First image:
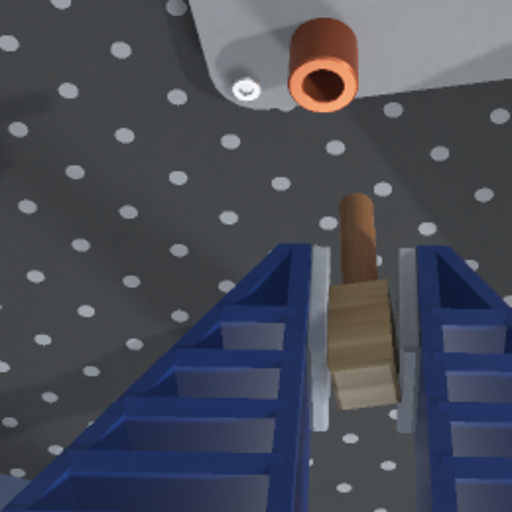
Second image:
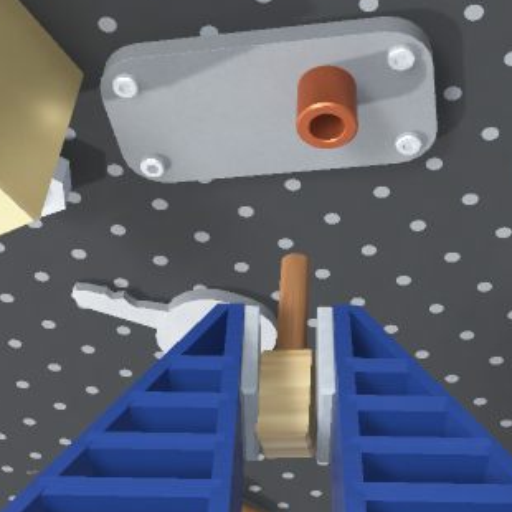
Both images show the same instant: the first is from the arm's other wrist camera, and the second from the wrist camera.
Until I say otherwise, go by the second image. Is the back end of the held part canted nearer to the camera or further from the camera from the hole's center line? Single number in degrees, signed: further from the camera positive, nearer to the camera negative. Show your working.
If it were straight, the held part would be seen about 50° from end-on
It's seen about 54° from end-on
Its back end leans 54 - 50 = 4° further from the camera, so its tip points nearer to the camera
=> 4
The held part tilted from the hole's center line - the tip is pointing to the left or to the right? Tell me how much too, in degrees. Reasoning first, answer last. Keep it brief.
Tip at [296, 262]
20 mm back along its center line: [289, 380]
If it were straight, that would be at [292, 375]
The difference has a component of 3.7 px to the left
At about 7.31 px/mm, that's 3.7 / 7.31 = 0.5 mm
Its back end leans asin(0.5 / 20) = 1° that way, so its tip points to the right
=> Right, 1°
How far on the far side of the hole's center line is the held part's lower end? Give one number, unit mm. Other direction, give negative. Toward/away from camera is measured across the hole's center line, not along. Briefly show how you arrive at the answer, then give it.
The second image: tip at [296, 262], hole at [327, 127]
The first image: tip at [355, 206], hole at [323, 86]
Let g be the gap along the axis, d the offset away from the second image's camera, and s the offset to the right in the second image
s ≈ -4.7 mm
In the second image it looks 20.4 mm out along the axis: 0.67 g + 0.75 d + 0.02 s = 20.4
In the first image it looks 15.4 mm out along the axis: 0.61 g - 0.79 d + 0.04 s = 15.4
Solving: g = 28.3 mm, d = 2.1 mm
=> 2.1
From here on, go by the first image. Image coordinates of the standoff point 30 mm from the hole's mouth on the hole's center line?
[319, 228]
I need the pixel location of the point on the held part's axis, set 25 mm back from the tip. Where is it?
[363, 353]
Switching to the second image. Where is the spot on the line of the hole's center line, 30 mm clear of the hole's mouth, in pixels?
[327, 261]
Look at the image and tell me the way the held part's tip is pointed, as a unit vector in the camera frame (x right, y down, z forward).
[0.07, -0.71, 0.70]
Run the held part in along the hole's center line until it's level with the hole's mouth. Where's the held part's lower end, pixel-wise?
[299, 137]
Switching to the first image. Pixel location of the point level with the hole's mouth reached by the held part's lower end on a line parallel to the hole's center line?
[353, 74]
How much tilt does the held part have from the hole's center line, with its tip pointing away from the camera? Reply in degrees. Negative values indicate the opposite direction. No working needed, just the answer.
4
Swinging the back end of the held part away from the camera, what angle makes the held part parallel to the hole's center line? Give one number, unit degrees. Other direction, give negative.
4
